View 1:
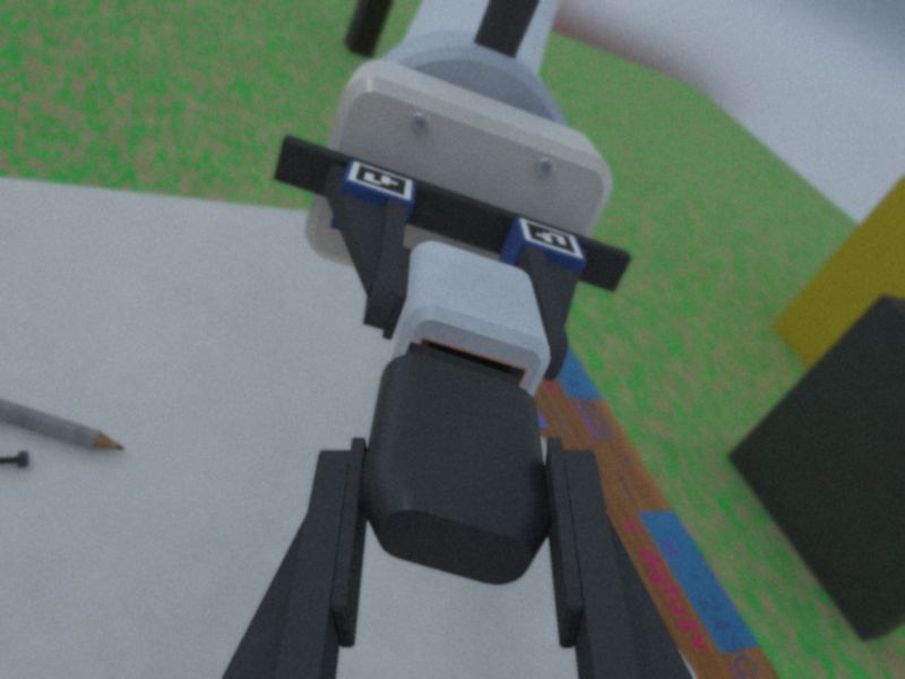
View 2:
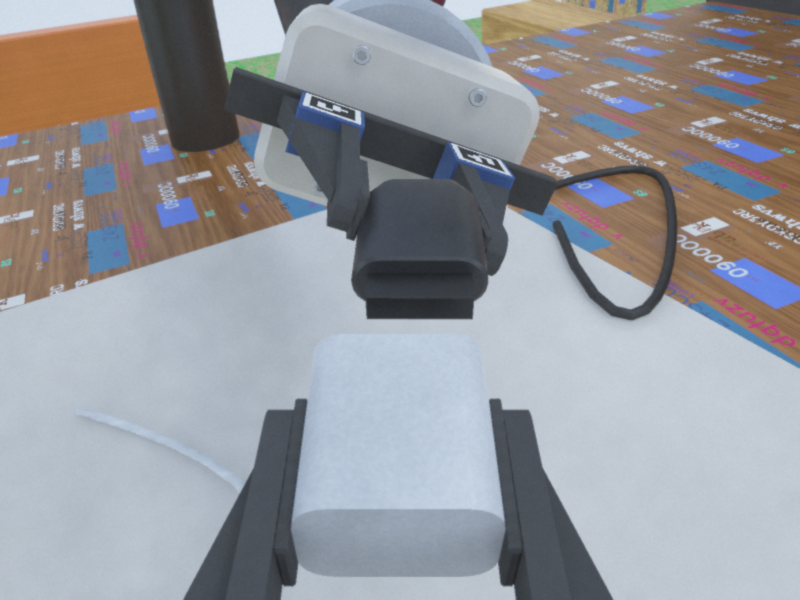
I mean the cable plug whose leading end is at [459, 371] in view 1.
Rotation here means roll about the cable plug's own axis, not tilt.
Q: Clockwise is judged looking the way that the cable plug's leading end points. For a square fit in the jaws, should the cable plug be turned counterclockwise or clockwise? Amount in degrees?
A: 21° counterclockwise

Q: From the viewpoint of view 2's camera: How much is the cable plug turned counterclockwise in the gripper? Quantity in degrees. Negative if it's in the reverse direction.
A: 21

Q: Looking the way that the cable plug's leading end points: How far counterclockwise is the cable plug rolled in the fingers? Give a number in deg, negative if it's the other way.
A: -21

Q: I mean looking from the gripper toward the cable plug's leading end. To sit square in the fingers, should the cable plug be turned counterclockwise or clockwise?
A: Counterclockwise
